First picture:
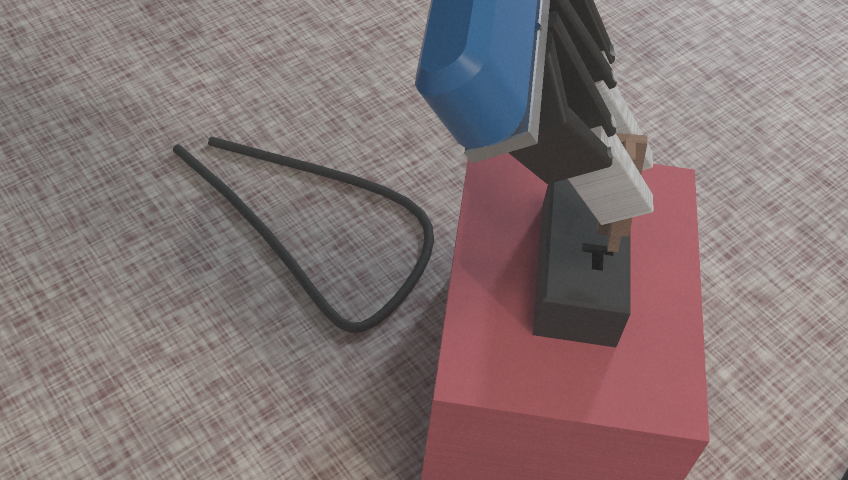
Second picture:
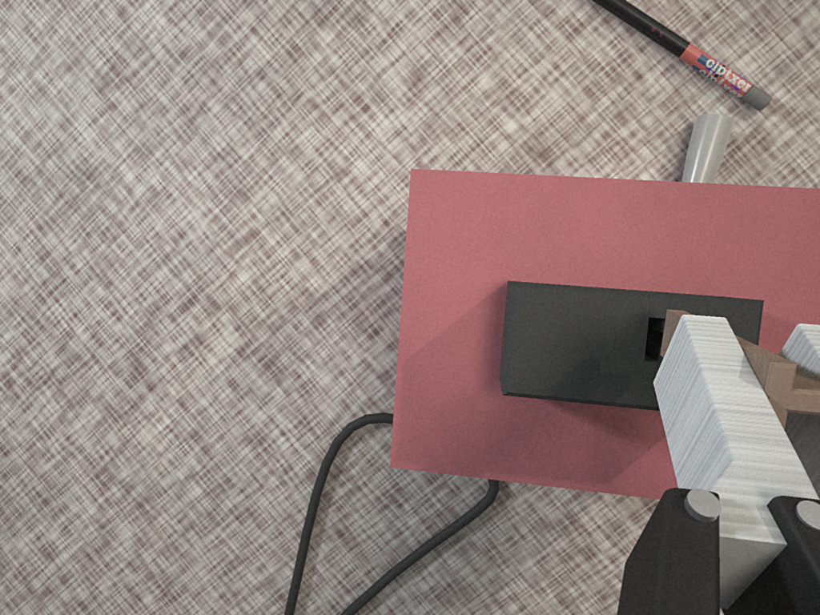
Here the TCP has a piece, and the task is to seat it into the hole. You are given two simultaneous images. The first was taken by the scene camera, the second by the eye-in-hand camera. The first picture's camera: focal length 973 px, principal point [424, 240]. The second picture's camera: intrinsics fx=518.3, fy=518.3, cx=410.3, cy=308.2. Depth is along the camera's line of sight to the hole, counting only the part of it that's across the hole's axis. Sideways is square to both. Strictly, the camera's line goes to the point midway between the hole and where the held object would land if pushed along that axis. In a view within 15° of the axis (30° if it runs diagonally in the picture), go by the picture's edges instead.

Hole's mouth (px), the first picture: [597, 257]
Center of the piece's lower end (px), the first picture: [612, 240]
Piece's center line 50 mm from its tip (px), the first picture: [627, 160]
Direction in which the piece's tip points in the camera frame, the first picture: [0.03, 0.64, 0.77]
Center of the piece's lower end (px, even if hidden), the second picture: [687, 333]
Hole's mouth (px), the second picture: [669, 341]
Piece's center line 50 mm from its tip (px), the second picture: [780, 387]
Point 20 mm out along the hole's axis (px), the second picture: [696, 350]
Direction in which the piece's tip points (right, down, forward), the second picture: [0.15, -0.17, 0.97]
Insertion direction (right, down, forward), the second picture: [0.13, -0.07, 0.99]
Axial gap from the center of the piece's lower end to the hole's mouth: 13 mm
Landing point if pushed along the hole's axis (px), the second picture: [671, 329]
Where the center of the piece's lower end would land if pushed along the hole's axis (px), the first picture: [606, 258]

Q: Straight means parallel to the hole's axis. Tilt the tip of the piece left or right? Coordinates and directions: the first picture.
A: Left

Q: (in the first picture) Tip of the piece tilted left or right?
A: Right

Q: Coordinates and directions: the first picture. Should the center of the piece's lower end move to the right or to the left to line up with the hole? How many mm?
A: Left, 4 mm
